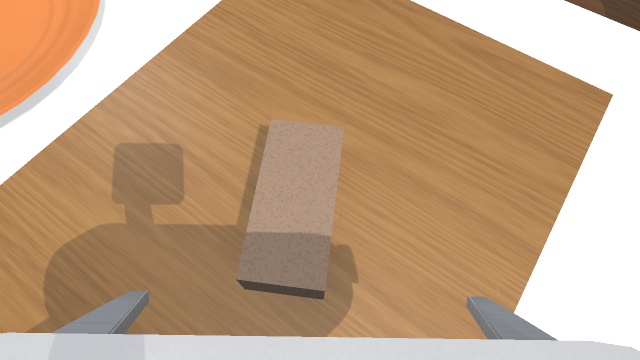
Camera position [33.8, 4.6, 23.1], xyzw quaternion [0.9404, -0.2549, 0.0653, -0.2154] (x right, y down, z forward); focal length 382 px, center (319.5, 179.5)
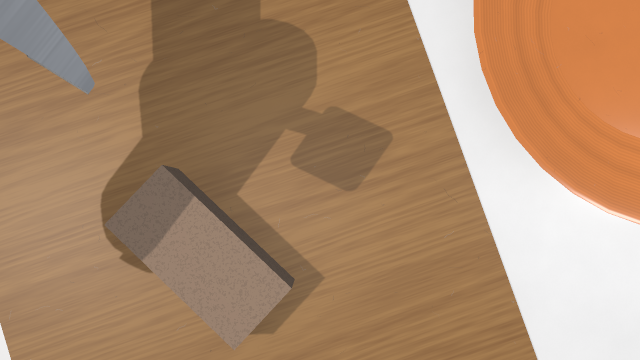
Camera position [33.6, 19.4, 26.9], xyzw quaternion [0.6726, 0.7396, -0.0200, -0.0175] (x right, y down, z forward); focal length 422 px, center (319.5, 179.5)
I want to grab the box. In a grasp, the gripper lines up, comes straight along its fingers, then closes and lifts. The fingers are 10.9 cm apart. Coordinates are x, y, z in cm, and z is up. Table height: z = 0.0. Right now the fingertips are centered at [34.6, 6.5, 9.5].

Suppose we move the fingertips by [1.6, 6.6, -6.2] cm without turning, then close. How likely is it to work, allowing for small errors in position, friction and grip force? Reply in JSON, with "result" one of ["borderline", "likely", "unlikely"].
{"result": "unlikely"}

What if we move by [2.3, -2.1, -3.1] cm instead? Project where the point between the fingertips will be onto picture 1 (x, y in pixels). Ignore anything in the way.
[383, 327]

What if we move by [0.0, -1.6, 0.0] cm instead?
[332, 342]
